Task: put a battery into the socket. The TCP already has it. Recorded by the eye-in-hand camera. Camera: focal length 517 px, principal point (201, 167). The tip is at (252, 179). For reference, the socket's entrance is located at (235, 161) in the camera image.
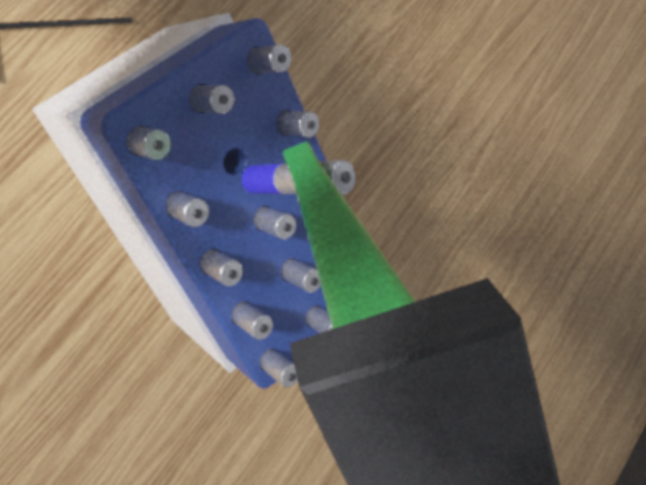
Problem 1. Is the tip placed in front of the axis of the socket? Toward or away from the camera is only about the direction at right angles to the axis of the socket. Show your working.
Tip at (252, 179), socket at (235, 161)
Gap along the axis ≈ 23.4 mm
Pushed straight in, it lands at (220, 170)
Its miss has a component of 11.9 px toward the viewer
Scale that way ≈ 2.03 px/mm
Offset = 11.9 / 2.03 = 5.9 mm
Answer: Yes

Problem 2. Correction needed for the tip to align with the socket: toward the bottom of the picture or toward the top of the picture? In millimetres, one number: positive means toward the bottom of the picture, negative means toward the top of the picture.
-5.0

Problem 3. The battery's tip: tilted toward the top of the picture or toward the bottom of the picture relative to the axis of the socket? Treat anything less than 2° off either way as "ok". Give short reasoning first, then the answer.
Tip at (252, 179)
30 mm back along its center line: (310, 178)
If it were straight, that would be at (304, 193)
The difference has a component of 16.8 px toward the top of the picture
At about 3.09 px/mm, that's 16.8 / 3.09 = 5.4 mm
Its tail end leans asin(5.4 / 30) = 10° that way, so its tip points toward the bottom of the picture
Answer: Down
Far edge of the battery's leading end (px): (262, 182)
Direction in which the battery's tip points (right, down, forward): [-0.55, 0.03, 0.84]
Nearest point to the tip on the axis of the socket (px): (268, 169)
